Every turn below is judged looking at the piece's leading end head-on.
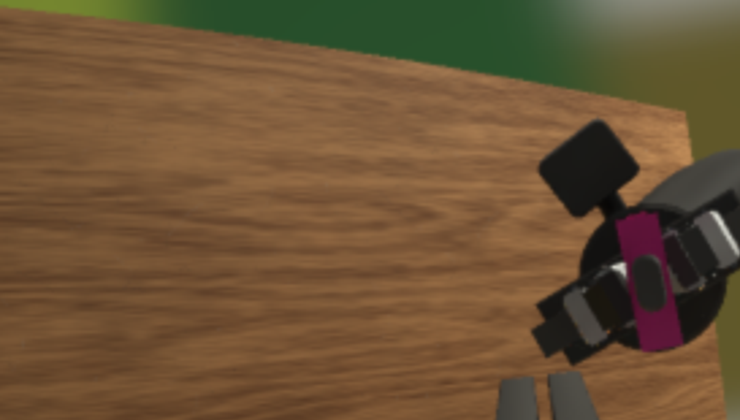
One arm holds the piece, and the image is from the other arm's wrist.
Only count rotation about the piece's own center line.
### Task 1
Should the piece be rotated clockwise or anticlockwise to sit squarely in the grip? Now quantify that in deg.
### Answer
anticlockwise, 19 degrees

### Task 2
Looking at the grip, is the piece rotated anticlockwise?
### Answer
no
